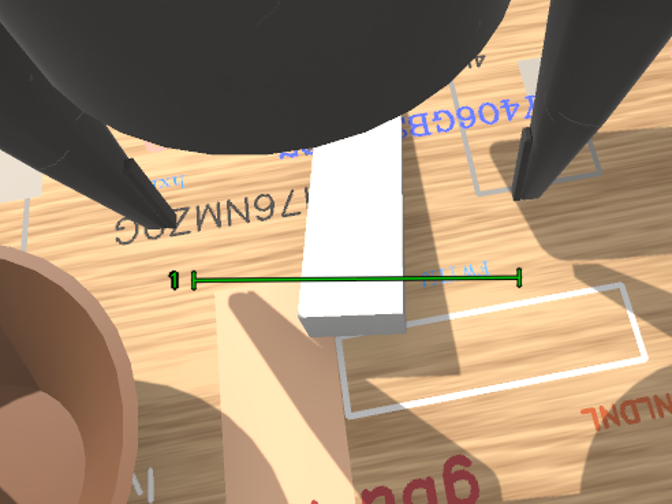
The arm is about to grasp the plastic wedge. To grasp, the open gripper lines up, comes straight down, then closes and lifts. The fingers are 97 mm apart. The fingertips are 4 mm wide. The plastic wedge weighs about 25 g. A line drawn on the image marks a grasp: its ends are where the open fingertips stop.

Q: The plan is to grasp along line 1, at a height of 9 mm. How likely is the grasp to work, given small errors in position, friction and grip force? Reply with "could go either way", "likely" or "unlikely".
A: likely
